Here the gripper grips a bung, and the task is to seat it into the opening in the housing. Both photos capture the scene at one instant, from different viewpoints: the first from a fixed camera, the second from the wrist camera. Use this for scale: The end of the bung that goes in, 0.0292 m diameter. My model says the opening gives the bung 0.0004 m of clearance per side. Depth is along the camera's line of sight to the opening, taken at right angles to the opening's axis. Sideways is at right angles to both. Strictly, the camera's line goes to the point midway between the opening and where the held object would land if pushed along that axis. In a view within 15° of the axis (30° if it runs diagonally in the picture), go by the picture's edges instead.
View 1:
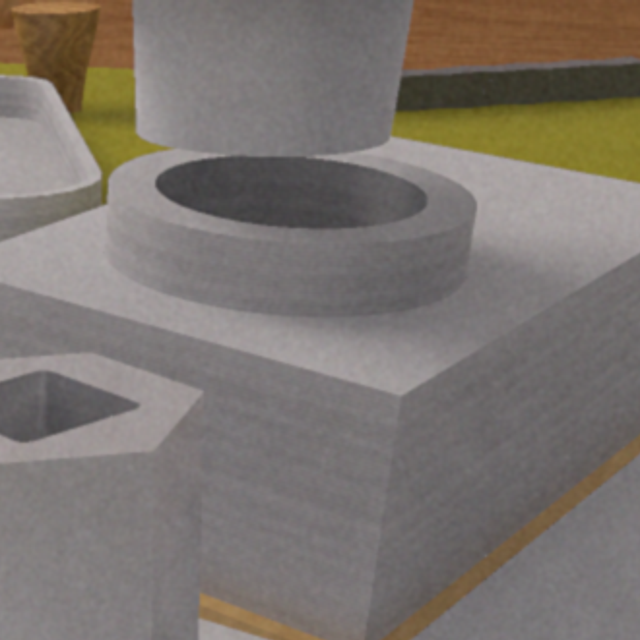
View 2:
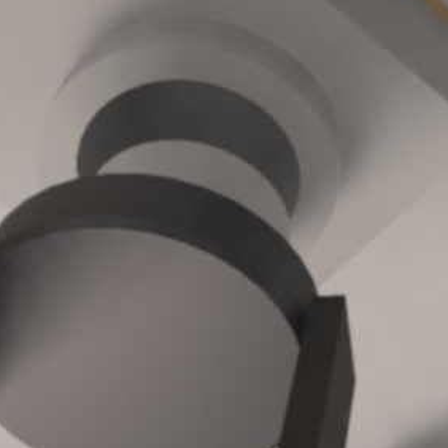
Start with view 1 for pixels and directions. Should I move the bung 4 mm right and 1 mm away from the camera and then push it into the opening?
No. Tilt the bung's rear end 2° right and 3° toward the camera, pivoting on its leading end. Then make that move, and guide it straight in.
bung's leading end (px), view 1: [261, 133]
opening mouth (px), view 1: [289, 189]
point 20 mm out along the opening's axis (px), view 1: [310, 5]
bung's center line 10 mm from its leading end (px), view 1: [268, 39]
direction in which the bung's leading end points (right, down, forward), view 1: [0.01, 0.92, 0.39]
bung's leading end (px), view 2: [188, 226]
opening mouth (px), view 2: [189, 176]
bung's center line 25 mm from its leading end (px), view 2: [136, 356]
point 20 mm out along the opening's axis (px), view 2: [162, 265]
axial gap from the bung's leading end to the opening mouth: 6 mm
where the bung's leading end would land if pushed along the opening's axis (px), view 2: [195, 200]
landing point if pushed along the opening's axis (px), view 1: [256, 190]
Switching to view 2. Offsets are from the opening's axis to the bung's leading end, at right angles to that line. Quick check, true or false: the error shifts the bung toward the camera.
False
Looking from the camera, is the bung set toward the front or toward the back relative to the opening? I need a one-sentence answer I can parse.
It is set toward the back.
